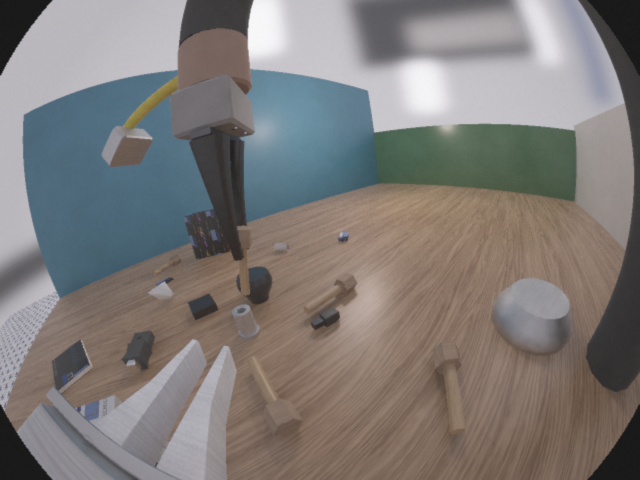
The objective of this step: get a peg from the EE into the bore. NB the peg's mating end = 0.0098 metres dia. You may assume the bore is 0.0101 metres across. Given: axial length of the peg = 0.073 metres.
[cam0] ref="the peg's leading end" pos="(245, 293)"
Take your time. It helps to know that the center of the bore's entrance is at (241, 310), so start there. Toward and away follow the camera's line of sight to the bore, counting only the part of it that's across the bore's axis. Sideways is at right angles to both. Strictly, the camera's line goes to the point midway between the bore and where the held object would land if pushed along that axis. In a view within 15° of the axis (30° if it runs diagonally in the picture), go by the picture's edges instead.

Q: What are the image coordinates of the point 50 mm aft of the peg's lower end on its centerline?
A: (242, 249)
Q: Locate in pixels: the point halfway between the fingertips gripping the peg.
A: (242, 253)
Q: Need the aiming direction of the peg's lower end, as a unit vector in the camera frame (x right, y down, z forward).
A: [-0.04, 0.96, 0.26]
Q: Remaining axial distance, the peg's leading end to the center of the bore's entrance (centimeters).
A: 0.11 cm
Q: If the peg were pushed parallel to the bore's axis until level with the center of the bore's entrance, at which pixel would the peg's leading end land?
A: (246, 294)
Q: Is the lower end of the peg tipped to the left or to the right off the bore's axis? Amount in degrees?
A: Left, 11.3°
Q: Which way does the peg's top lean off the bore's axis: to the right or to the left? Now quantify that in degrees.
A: Right, 11.3°
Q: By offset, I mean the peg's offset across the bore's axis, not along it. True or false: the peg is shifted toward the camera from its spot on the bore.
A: False
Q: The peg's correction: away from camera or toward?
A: Toward the camera.
